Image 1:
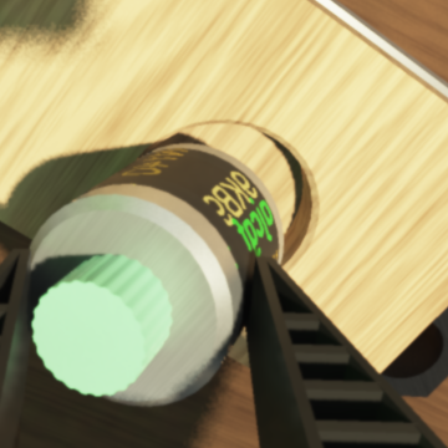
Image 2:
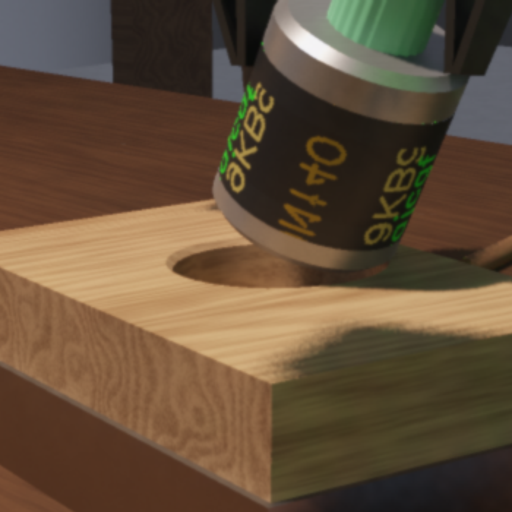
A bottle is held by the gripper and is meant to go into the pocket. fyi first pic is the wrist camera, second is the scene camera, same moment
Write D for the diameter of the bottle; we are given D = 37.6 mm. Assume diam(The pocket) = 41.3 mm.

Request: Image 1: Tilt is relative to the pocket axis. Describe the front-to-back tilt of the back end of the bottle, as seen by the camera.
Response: Leaning toward the camera
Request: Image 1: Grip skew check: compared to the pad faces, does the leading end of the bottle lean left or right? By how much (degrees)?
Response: right, 23°
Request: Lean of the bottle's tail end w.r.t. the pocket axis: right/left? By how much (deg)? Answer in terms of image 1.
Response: left, 20°
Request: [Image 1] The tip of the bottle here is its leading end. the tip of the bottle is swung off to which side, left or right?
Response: right
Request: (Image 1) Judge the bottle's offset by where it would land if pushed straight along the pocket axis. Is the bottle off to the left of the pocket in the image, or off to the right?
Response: It's off to the left.
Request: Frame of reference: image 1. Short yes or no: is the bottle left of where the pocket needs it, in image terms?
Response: Yes
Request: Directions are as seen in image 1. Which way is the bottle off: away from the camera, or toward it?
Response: toward
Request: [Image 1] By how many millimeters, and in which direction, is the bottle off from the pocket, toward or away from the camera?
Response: 1.7 mm toward the camera
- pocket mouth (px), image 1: (217, 214)
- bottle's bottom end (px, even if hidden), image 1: (195, 229)
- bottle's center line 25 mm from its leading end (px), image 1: (153, 272)
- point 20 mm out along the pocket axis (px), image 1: (228, 262)
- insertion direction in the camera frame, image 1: [0.00, -0.41, 0.91]
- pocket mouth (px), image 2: (277, 260)
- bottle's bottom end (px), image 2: (302, 223)
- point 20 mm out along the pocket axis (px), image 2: (277, 159)
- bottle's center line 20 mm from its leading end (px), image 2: (336, 133)
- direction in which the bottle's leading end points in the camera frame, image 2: [-0.26, 0.77, 0.58]
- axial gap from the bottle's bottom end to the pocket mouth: 7.9 mm
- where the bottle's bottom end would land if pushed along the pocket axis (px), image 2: (302, 263)
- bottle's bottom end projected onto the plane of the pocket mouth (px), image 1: (192, 212)
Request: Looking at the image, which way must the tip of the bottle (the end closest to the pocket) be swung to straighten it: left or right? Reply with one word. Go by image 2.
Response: right
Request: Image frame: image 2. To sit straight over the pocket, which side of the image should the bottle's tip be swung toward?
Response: Right
